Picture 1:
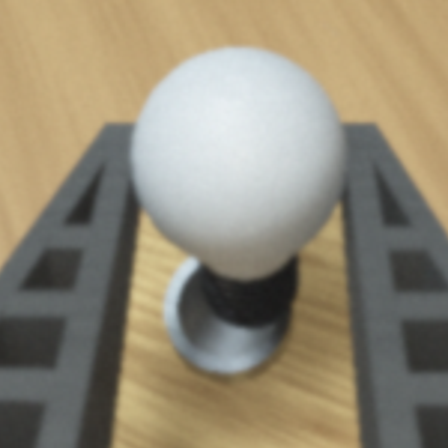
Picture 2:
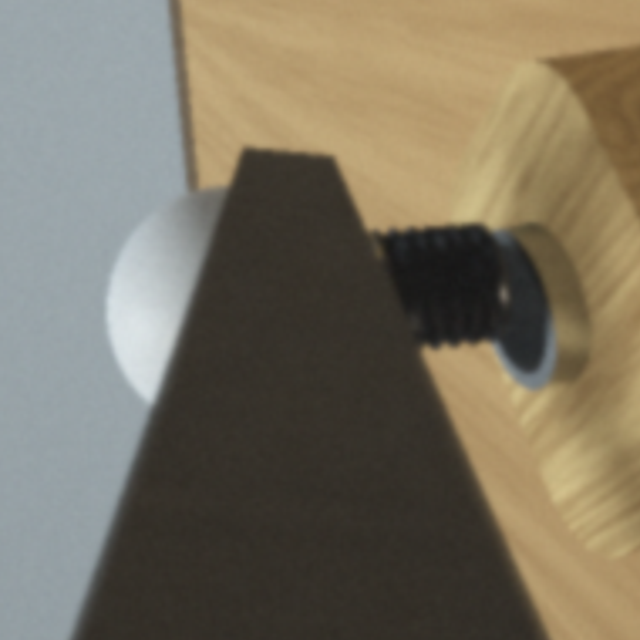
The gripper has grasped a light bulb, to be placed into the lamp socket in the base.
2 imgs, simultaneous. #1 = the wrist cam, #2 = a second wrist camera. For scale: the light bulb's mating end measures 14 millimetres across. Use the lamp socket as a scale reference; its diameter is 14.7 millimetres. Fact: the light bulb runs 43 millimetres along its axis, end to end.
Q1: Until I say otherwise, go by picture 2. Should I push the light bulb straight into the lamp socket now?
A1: Not yet. Swing the light bulb's tail end 5.5 degrees toward the bottom of the picture and 2.1 degrees toward the viewer, pivoting on its leading end. Move the light bulb 3.5 mm toward the bottom of the picture and 1.4 mm away from the viewer. Then guide it straight in.
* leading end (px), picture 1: (250, 284)
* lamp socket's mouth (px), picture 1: (228, 304)
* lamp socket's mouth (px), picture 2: (513, 308)
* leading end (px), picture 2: (487, 281)
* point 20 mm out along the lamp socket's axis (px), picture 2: (350, 342)
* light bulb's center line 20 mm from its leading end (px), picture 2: (317, 297)
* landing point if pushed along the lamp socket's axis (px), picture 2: (510, 276)
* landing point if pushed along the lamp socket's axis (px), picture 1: (252, 293)

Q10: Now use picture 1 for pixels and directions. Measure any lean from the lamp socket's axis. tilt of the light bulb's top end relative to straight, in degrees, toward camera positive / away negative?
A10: -4.9°
